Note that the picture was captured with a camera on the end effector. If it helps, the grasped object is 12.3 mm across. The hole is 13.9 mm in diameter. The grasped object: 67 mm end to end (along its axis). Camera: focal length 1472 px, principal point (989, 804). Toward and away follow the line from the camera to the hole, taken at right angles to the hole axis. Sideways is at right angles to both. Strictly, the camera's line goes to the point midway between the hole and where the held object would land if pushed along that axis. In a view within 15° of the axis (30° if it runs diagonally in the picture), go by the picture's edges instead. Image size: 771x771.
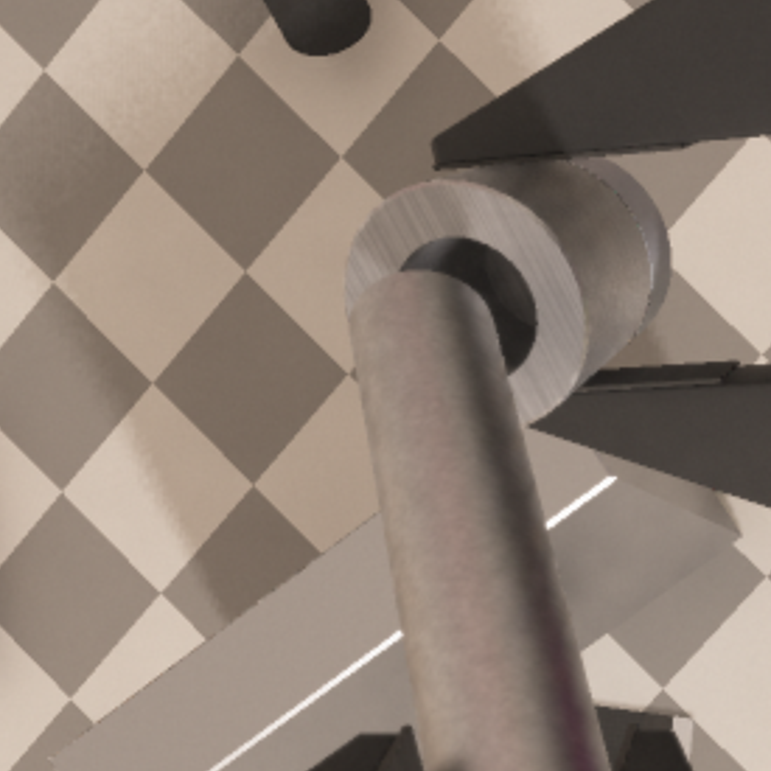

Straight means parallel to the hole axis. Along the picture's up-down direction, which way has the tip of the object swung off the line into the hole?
Upward
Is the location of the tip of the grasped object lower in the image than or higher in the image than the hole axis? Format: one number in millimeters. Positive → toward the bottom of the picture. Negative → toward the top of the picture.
-0.7
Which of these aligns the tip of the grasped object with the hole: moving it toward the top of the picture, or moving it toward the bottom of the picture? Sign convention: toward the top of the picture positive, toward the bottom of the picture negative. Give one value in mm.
-0.7
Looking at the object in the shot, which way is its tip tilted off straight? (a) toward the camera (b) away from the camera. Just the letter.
b
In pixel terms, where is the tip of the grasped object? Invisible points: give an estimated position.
(422, 326)
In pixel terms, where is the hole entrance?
(465, 312)
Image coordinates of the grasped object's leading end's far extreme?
(373, 356)
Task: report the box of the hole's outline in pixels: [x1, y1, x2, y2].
[394, 236, 537, 384]
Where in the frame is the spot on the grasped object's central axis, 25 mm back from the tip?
(462, 512)
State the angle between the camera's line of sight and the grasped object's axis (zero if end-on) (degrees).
35.3
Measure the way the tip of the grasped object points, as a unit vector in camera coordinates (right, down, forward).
[-0.34, -0.78, 0.53]
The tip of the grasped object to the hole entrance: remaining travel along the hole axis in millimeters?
12.6 mm
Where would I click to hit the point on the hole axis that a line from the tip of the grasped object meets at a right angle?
(423, 335)
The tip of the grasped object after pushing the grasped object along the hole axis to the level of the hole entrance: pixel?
(464, 303)
